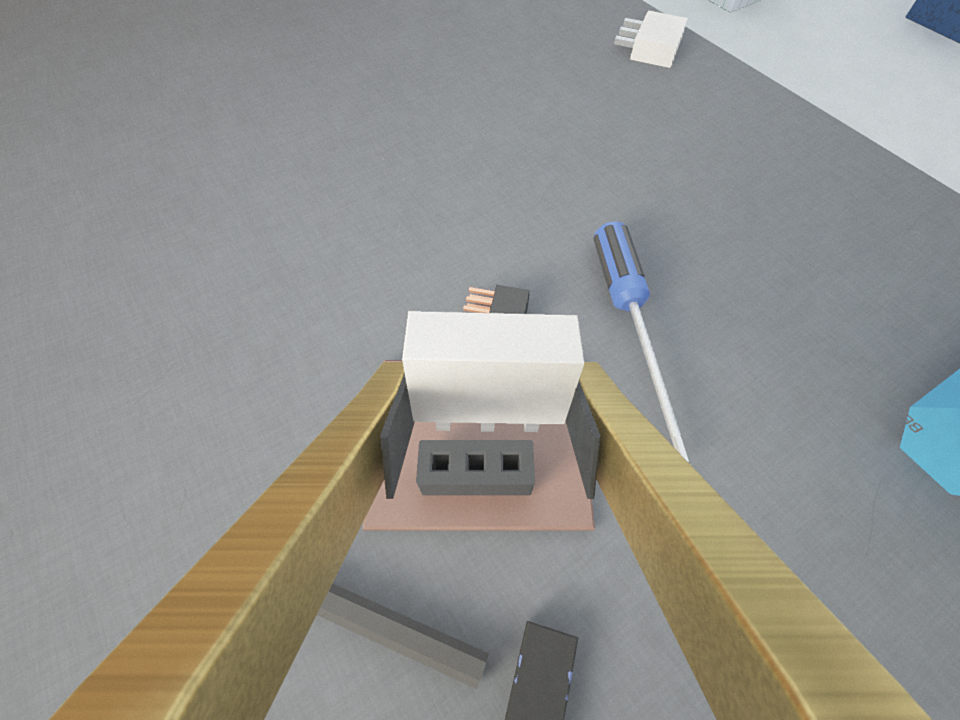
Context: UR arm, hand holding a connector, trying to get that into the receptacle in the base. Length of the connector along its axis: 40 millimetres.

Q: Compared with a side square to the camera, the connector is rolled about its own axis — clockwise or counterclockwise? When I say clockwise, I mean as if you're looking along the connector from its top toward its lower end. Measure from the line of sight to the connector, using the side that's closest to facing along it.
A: counterclockwise

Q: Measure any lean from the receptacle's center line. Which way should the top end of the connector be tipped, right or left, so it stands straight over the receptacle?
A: It should be tipped left.

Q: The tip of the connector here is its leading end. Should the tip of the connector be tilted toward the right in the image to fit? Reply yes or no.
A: yes

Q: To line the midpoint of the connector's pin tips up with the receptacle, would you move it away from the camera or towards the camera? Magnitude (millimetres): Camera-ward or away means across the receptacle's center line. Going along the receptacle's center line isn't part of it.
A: 2 mm away

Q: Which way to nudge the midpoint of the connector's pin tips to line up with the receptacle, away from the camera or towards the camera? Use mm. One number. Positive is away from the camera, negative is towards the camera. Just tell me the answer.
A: 2

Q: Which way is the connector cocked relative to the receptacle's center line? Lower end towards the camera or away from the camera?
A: towards

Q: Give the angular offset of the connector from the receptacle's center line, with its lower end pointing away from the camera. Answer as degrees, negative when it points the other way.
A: -5.8
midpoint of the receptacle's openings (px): (475, 461)
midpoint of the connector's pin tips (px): (487, 425)
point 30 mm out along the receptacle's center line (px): (473, 428)
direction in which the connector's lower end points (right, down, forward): [-0.04, 0.59, 0.81]
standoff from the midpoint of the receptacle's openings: 35 mm
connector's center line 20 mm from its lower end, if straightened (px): (486, 393)
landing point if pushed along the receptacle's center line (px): (487, 465)
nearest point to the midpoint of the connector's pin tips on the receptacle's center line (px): (472, 420)
